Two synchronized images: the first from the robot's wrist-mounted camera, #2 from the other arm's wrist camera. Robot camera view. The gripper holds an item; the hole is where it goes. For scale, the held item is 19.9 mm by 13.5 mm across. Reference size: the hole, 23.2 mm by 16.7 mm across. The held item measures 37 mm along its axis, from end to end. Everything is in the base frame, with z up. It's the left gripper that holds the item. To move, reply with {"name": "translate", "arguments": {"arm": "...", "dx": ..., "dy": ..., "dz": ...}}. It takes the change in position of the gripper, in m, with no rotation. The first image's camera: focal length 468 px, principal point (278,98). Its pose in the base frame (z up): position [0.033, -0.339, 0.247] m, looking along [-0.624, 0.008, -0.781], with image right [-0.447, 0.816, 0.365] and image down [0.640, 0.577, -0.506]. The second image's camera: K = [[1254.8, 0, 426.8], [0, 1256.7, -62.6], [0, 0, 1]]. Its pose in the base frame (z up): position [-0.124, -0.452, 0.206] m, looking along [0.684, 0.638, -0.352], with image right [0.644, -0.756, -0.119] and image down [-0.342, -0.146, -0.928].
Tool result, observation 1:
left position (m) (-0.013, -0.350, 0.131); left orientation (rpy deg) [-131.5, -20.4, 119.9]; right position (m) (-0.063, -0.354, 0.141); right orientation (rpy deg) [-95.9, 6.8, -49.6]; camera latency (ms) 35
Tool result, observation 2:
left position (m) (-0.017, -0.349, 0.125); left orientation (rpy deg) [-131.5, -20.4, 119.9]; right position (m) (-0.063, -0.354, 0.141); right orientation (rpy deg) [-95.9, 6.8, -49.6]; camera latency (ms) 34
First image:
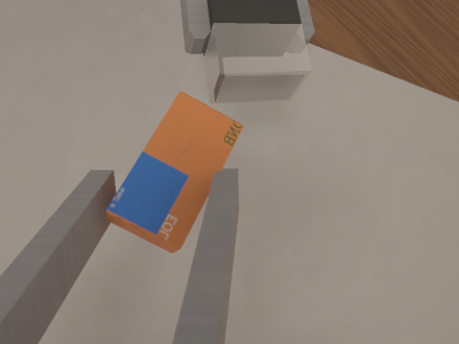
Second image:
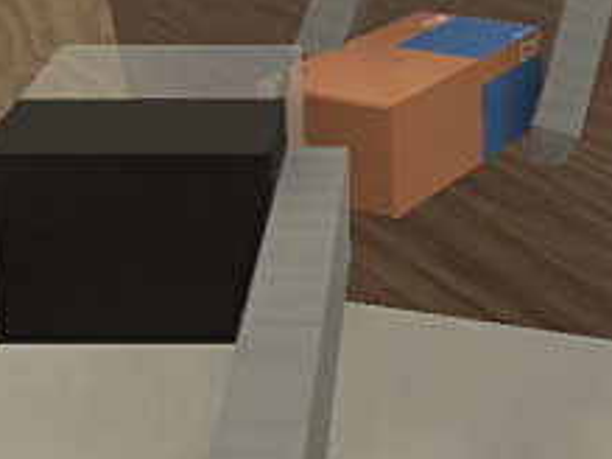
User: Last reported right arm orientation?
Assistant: [-95.9, 6.8, -49.6]
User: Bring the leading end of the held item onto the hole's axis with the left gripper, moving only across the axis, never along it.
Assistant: {"name": "translate", "arguments": {"arm": "left", "dx": -0.009, "dy": 0.011, "dz": 0.007}}
